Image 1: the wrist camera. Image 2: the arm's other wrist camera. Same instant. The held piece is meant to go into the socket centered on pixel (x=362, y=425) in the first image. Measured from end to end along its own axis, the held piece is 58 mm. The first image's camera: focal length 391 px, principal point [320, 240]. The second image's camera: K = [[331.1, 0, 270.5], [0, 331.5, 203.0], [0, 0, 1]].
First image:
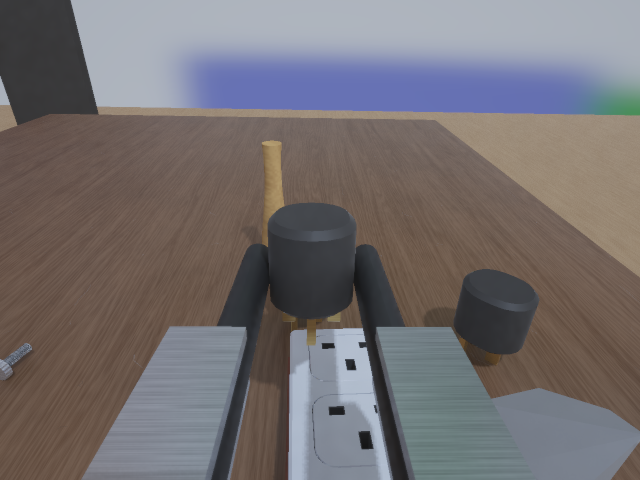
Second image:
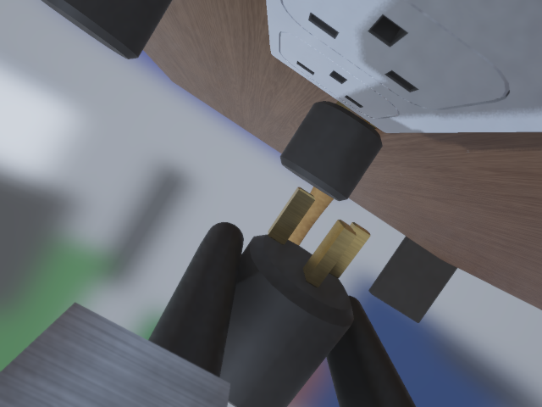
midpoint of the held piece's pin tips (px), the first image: [311, 331]
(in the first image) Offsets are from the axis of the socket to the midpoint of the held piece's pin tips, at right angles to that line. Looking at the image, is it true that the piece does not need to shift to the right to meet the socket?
No
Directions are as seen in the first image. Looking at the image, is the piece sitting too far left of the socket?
Yes
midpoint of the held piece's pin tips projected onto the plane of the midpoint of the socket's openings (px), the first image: [310, 389]
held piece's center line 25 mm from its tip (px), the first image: [311, 284]
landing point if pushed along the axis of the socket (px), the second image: [416, 113]
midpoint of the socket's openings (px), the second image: [374, 43]
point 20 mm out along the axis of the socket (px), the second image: [318, 128]
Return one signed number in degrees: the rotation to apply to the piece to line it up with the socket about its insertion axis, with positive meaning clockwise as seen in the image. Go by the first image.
-3
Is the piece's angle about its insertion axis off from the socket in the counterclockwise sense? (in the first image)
No.
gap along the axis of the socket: 3.57 cm
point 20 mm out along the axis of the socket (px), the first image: [365, 391]
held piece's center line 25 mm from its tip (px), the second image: [294, 283]
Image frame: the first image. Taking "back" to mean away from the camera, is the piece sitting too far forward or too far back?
too far back
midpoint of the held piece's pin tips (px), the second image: [341, 218]
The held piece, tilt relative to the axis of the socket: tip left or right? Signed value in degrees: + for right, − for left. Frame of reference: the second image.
0
